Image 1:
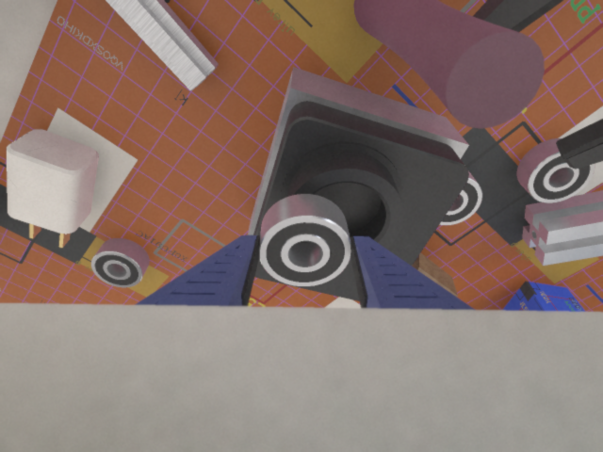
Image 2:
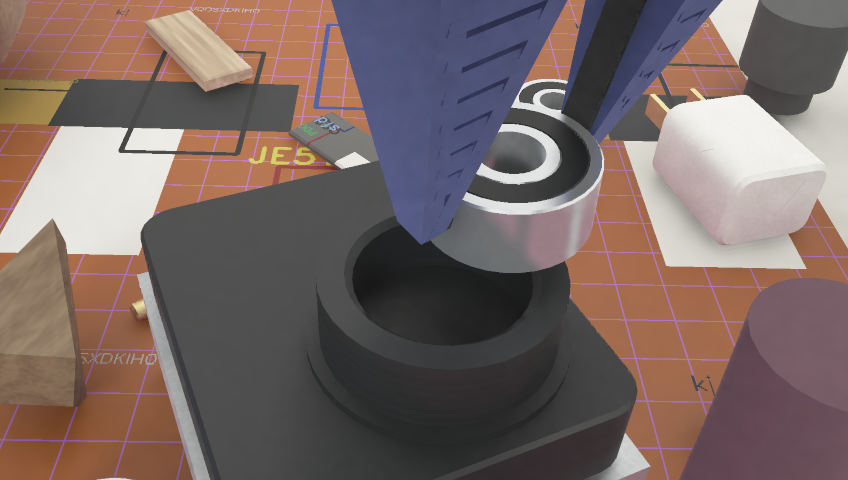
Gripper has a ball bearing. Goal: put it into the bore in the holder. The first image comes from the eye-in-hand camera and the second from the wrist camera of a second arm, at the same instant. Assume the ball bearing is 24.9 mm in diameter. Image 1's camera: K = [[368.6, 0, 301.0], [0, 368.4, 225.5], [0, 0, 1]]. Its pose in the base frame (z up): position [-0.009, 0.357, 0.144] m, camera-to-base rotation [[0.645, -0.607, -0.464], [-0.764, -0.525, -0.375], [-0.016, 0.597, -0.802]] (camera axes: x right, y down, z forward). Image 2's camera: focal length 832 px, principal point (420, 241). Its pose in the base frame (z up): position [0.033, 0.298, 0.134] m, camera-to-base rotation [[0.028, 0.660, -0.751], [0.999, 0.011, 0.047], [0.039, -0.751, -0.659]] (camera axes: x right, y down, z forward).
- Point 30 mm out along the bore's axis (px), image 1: (353, 296)

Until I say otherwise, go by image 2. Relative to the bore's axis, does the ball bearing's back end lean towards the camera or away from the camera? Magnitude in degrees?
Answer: 2° towards

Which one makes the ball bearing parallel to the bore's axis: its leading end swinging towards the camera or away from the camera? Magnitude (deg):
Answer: 2° towards
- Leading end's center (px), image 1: (304, 230)

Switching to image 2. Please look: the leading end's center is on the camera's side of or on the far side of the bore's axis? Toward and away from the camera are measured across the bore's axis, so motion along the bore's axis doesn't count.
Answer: Far side

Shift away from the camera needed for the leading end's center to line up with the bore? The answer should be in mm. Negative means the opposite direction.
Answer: -9.1
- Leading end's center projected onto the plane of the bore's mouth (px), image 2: (501, 235)
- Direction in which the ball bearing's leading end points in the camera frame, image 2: [-0.01, 0.73, 0.69]
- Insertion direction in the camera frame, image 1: [0.02, -0.60, 0.80]
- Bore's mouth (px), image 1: (344, 221)

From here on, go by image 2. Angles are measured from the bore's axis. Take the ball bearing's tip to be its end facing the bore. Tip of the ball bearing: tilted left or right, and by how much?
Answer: Right by 2°

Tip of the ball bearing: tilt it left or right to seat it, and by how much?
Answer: Left by 2°
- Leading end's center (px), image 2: (505, 211)
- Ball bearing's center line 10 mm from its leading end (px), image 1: (305, 252)
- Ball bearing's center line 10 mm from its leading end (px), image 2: (510, 155)
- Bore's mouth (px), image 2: (443, 271)
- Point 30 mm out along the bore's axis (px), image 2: (458, 82)
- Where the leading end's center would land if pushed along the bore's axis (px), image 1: (304, 221)

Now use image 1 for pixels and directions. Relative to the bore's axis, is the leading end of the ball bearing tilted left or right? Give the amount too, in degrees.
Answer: 3° left

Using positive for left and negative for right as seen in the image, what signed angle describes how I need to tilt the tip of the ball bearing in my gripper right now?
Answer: -3°
